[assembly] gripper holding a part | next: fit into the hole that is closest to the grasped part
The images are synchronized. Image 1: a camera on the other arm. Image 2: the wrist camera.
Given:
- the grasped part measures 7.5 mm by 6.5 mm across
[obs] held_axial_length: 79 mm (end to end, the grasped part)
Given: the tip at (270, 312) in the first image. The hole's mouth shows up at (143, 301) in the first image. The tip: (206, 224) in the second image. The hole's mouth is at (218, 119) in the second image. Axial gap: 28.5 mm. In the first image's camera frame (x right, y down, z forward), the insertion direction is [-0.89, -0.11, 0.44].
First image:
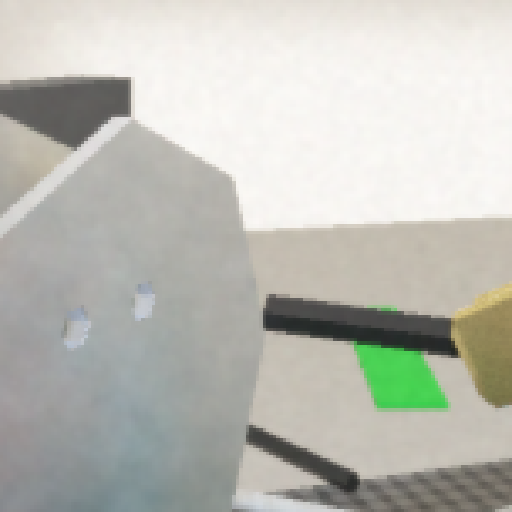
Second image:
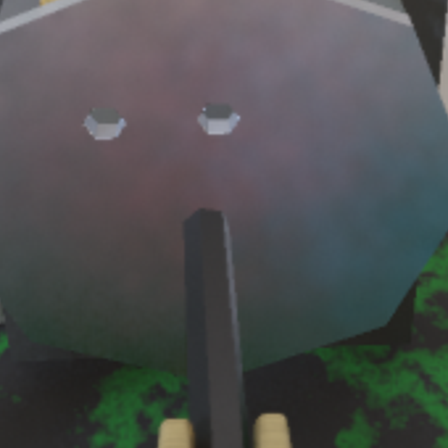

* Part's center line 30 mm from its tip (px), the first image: (432, 334)
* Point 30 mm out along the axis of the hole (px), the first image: (283, 322)
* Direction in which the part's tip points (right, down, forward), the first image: [-0.91, -0.10, 0.40]
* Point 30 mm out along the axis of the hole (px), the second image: (221, 242)
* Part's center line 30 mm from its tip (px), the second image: (217, 406)
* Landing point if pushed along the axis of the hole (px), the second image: (205, 110)
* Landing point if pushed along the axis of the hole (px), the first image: (136, 292)
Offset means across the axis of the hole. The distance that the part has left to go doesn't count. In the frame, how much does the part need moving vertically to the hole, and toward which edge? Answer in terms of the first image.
1.4 mm, toward the bottom edge
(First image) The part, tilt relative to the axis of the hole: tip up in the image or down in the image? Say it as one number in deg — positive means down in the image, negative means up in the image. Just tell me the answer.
1
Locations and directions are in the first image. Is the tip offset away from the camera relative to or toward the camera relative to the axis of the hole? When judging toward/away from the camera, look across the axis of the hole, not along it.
Toward
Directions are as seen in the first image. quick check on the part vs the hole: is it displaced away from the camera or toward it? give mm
toward the camera, 2.9 mm
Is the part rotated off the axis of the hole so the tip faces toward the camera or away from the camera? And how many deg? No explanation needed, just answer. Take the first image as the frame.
Toward, 2°
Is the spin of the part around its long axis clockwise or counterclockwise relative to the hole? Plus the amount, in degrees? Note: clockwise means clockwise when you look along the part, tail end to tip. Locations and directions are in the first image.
Clockwise, 15°
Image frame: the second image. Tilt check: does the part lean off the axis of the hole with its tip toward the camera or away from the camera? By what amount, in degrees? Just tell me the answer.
0°
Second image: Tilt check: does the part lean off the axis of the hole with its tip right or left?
Left
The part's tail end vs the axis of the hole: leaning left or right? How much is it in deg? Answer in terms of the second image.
Right, 2°
